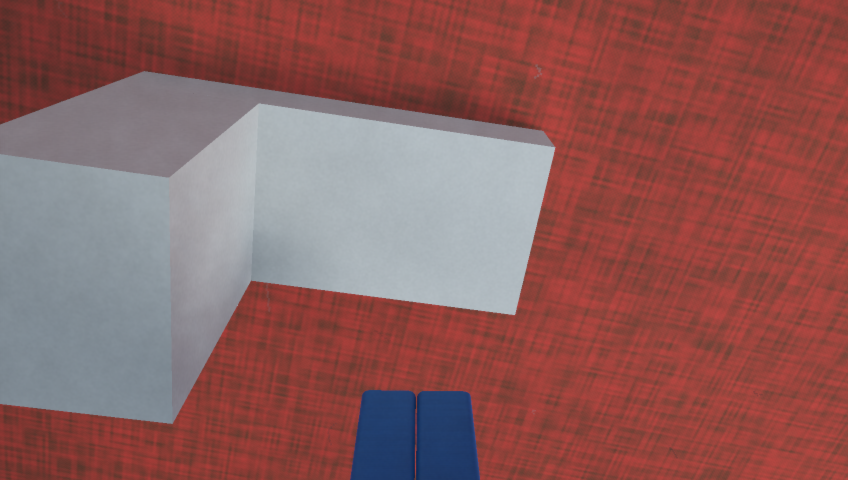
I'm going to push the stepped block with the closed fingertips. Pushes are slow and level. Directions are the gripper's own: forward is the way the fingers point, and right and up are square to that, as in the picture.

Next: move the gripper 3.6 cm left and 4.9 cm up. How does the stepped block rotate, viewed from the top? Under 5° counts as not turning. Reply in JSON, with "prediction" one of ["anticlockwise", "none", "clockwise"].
{"prediction": "anticlockwise"}

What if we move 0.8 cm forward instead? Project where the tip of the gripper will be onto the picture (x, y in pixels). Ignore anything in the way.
(416, 385)

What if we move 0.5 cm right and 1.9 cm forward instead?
(439, 355)

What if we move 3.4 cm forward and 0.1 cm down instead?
(417, 320)

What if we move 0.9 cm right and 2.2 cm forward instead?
(455, 348)
